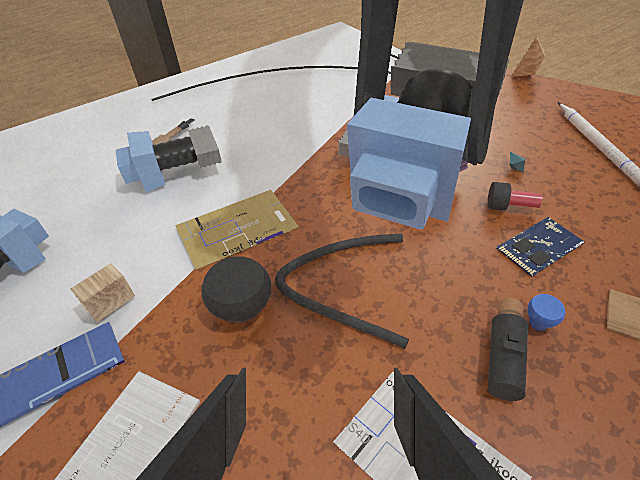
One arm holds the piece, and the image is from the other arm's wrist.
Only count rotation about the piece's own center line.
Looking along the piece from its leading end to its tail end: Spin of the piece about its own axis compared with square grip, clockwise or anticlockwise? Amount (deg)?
clockwise, 15°
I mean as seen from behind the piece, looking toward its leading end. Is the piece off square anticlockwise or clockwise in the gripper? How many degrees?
anticlockwise, 15°
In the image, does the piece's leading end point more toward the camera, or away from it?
toward
